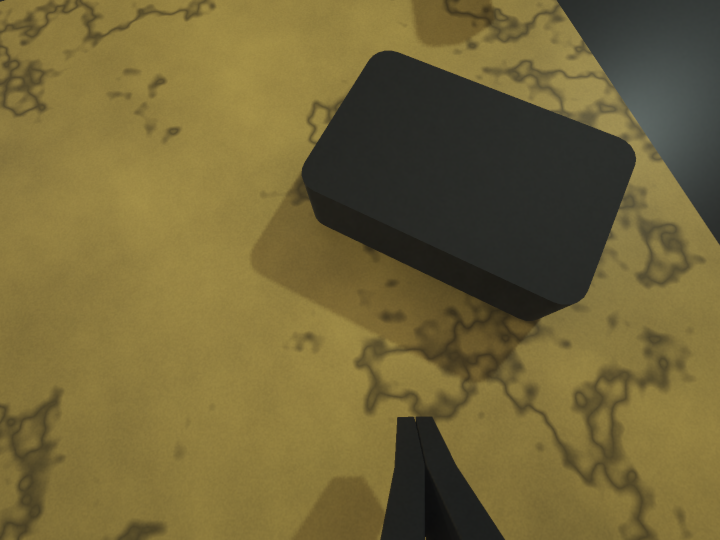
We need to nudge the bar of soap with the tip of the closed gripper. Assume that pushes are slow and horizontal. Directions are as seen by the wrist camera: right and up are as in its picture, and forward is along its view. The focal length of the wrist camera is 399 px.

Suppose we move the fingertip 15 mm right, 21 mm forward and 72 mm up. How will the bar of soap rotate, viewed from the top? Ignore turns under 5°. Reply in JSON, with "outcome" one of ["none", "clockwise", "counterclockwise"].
{"outcome": "none"}

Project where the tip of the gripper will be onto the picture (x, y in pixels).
[453, 191]

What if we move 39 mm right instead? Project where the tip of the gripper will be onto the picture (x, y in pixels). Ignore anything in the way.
[563, 449]

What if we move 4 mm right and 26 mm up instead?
[430, 350]
